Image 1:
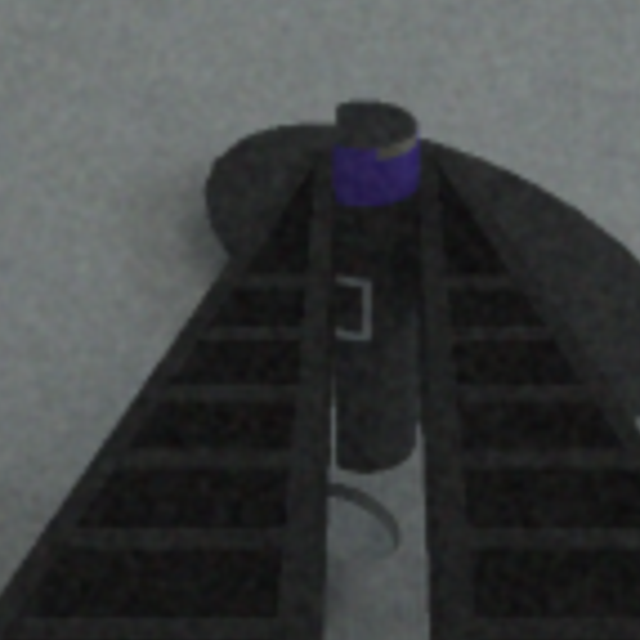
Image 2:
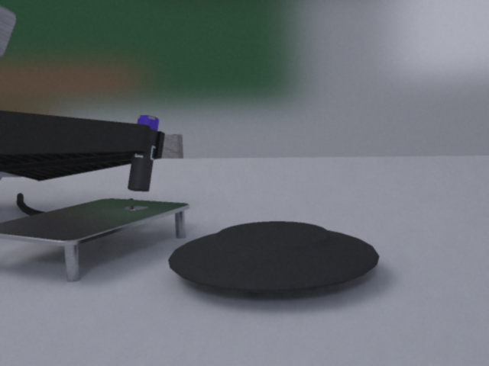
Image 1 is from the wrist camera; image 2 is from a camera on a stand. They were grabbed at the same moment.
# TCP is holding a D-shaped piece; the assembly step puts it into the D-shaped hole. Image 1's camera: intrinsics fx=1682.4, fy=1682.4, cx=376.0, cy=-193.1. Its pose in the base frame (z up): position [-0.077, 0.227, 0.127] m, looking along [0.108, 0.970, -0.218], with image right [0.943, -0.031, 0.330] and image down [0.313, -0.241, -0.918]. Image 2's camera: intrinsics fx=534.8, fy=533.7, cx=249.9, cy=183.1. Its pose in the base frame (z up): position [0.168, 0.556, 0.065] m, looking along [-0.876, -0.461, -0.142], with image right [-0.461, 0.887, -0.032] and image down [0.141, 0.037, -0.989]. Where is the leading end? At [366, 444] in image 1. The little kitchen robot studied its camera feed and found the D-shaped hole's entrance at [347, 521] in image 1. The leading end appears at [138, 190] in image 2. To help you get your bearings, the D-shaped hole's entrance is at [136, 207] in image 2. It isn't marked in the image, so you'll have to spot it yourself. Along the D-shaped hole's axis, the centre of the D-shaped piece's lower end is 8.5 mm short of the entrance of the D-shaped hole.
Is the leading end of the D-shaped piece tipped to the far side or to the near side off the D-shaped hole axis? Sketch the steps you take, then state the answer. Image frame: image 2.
If it were straight, the D-shaped piece would be seen about 82° from end-on
It's seen about 97° from end-on
Its upper end leans 97 - 82 = 15° to the far side, so its leading end points to the near side
So: near side
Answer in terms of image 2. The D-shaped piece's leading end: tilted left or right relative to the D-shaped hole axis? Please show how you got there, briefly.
Leading end at [138, 190]
30 mm back along its center line: [146, 132]
If it were straight, that would be at [134, 129]
The difference has a component of 12.3 px right
At about 2.06 px/mm, that's 12.3 / 2.06 = 6.0 mm
Its upper end leans asin(6.0 / 30) = 12° that way, so its leading end points left
So: left
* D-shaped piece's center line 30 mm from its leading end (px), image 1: [365, 188]
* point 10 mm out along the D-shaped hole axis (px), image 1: [378, 442]
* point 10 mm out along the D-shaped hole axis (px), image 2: [134, 187]
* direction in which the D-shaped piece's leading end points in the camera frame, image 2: [-0.11, 0.98, -0.16]
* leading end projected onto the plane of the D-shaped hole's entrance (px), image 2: [139, 207]
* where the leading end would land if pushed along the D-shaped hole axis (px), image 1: [340, 510]
